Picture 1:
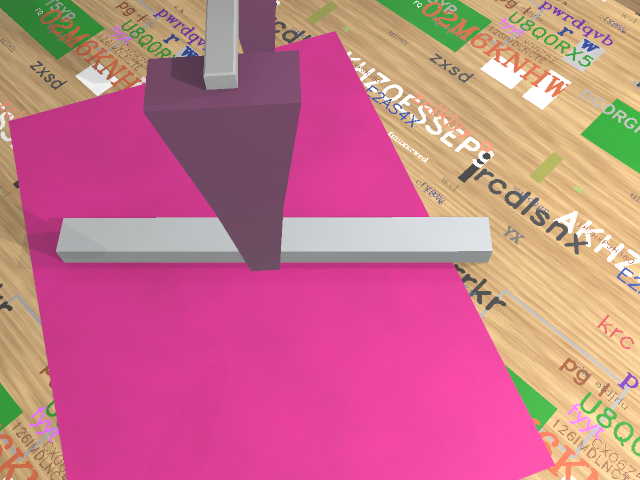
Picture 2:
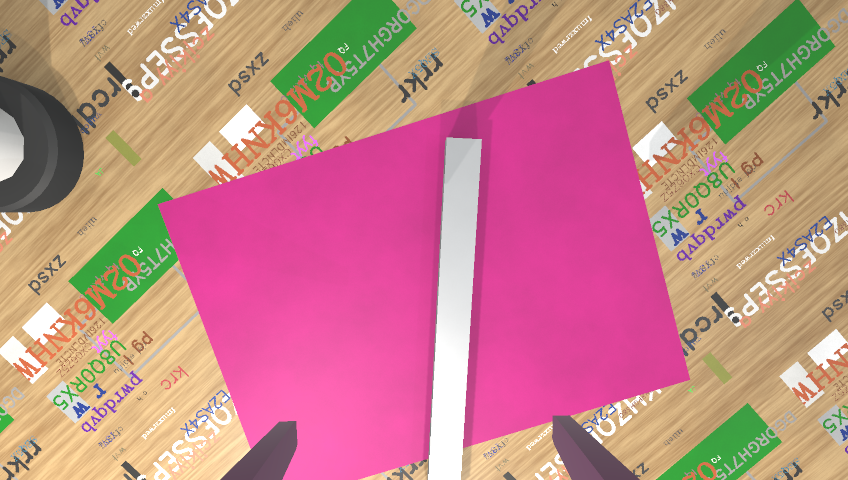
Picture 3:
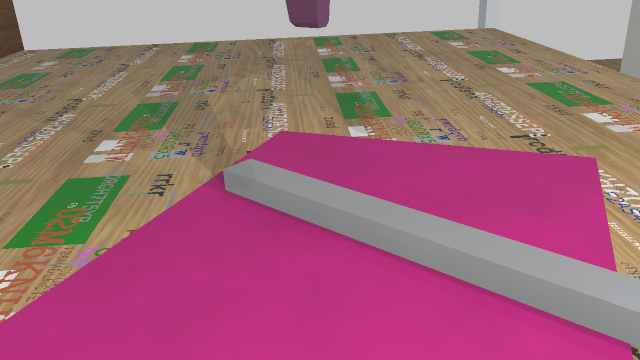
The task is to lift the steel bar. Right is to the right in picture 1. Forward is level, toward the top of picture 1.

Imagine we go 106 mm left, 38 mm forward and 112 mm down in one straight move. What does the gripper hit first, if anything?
Nothing
